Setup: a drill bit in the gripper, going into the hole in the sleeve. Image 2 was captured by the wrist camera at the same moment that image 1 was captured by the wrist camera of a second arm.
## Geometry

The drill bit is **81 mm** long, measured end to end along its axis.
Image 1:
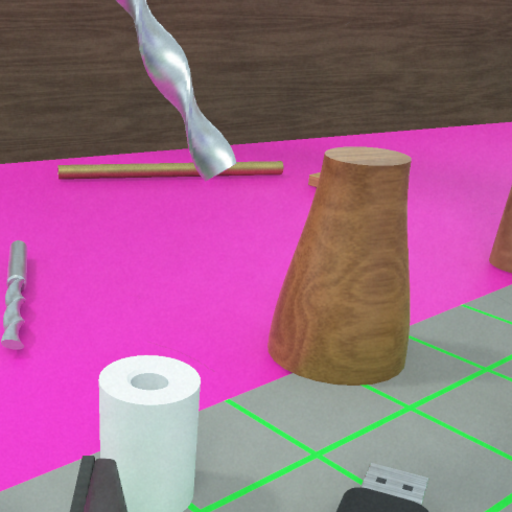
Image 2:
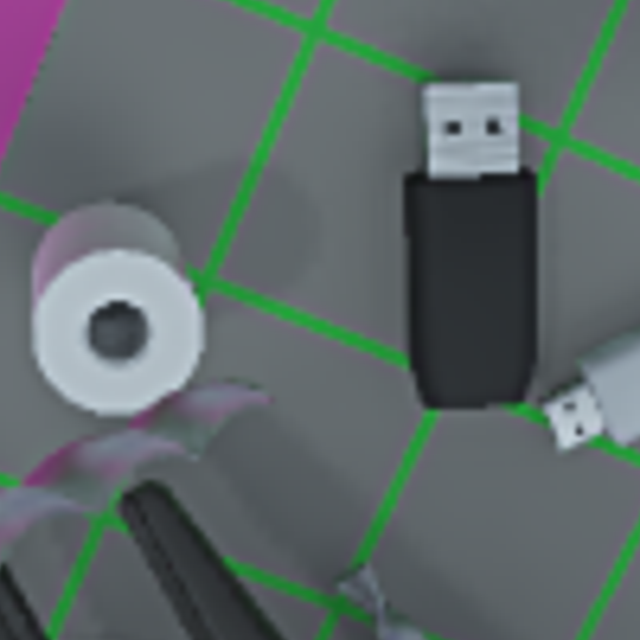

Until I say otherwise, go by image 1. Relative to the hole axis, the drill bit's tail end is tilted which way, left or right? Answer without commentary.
Left
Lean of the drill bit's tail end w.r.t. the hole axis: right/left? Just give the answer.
Left
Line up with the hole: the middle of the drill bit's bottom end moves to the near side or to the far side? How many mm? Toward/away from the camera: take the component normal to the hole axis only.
0.2 mm to the far side
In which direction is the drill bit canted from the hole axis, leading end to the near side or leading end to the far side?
Near side
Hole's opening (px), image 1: [149, 378]
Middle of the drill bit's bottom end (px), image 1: [220, 172]
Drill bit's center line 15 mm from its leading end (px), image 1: [178, 87]
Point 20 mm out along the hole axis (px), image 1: [151, 281]
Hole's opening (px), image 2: [118, 333]
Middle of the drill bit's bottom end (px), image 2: [241, 394]
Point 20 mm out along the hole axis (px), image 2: [127, 383]
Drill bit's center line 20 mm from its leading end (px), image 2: [132, 453]
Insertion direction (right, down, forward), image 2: [0.01, -0.36, 0.93]
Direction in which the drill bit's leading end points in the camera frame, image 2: [0.57, -0.31, 0.76]
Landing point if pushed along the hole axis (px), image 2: [204, 292]
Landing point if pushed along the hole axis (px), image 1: [206, 381]
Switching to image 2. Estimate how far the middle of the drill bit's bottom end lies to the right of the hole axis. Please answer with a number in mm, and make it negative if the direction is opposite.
10.9
